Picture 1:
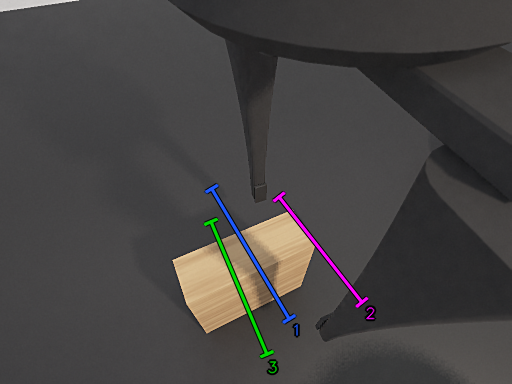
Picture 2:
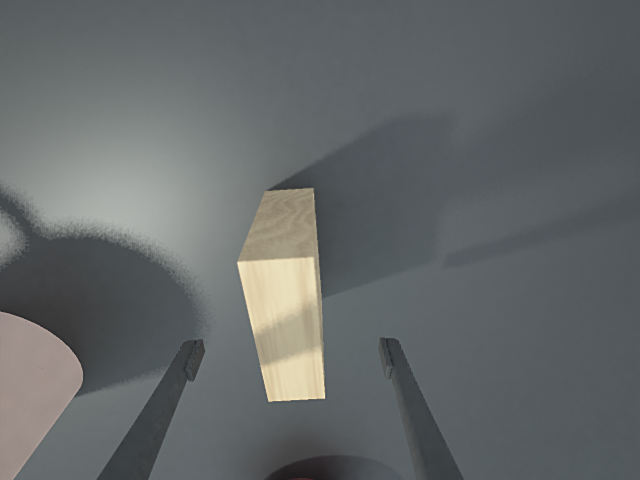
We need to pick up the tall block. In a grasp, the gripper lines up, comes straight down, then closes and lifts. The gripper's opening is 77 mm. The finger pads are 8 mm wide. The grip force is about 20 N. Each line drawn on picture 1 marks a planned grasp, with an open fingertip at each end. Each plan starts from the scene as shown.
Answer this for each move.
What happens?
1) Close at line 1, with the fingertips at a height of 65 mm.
The fingers miss it, and close on air.
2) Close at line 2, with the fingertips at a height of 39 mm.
The fingers miss it, and close on air.
